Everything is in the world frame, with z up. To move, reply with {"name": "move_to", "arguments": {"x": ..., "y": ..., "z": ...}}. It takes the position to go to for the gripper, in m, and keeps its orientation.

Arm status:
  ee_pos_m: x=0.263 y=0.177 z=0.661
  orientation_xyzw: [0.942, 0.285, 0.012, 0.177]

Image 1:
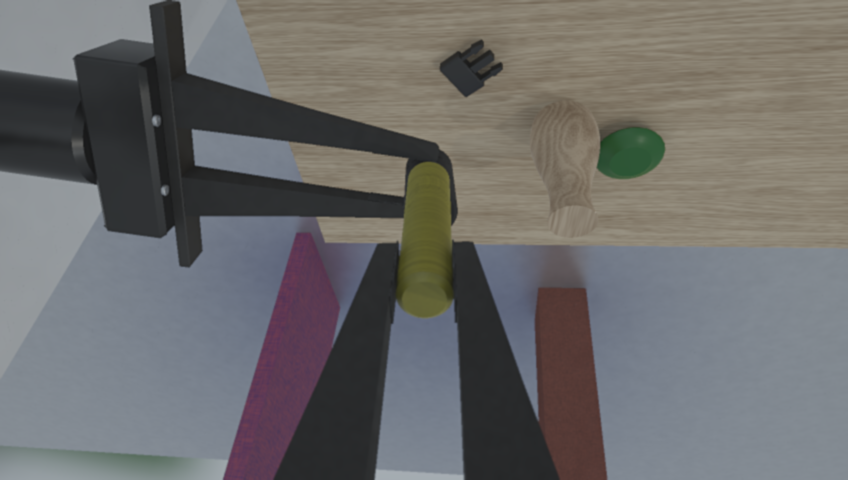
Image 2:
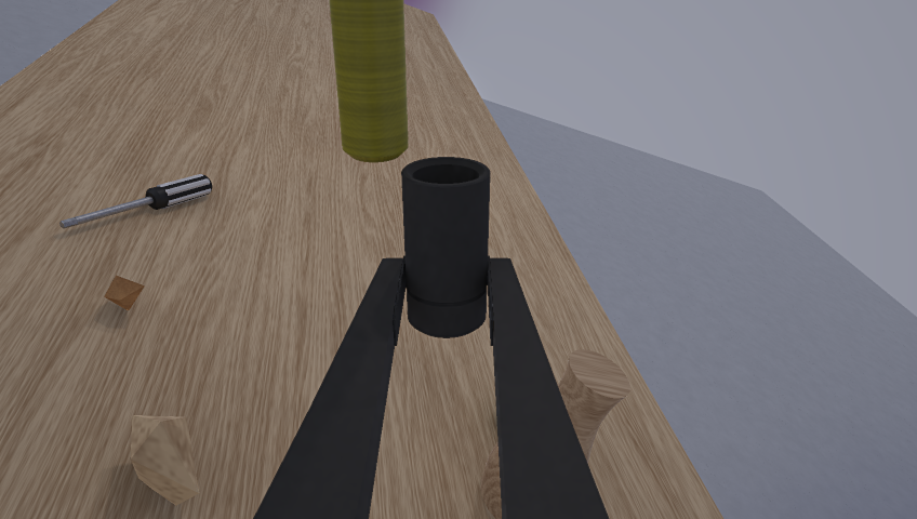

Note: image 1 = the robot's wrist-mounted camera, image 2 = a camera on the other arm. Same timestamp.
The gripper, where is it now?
x=0.263 y=0.177 z=0.661
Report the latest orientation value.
[0.942, 0.285, 0.012, 0.177]
